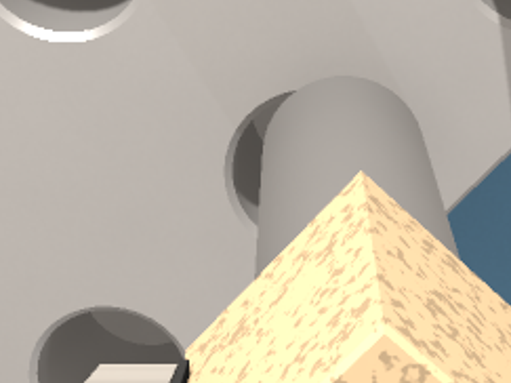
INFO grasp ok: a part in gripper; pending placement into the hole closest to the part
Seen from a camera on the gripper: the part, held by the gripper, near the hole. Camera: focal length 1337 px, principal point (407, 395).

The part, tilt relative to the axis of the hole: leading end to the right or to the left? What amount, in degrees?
3 deg left
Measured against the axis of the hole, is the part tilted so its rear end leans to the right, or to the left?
Right
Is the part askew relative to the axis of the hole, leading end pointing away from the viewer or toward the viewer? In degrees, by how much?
0 deg
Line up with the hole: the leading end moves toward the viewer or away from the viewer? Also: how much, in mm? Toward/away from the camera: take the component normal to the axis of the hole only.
3.8 mm away
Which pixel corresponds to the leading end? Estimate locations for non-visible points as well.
(343, 153)
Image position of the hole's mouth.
(312, 176)
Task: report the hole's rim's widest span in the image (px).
162
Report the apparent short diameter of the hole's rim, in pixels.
153
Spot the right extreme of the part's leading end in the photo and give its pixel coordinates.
(412, 157)
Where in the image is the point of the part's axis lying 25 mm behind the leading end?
(351, 216)
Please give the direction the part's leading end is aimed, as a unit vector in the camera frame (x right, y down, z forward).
[-0.08, -0.46, 0.88]
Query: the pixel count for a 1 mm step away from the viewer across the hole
7.0
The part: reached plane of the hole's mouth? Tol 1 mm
Yes
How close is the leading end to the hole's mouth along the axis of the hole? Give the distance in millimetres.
0.6 mm
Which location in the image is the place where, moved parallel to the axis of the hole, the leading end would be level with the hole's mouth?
(343, 152)
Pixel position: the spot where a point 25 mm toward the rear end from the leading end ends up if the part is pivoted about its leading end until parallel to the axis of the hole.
(341, 217)
